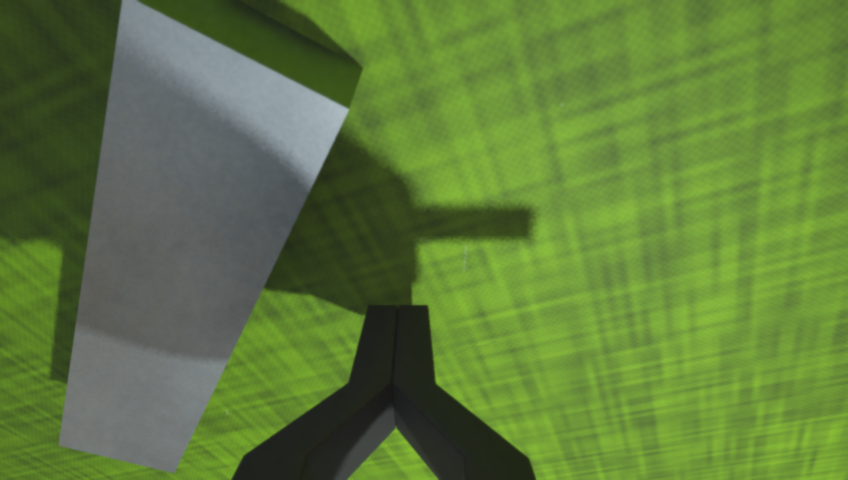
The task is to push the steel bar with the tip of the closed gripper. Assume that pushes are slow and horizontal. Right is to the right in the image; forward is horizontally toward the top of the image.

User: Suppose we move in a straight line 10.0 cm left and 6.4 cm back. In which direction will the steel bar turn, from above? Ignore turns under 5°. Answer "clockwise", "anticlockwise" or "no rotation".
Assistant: clockwise

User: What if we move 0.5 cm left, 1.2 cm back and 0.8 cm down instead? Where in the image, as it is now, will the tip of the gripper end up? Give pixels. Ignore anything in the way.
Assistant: [387, 334]

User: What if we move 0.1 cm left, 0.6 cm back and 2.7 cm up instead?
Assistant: [392, 426]
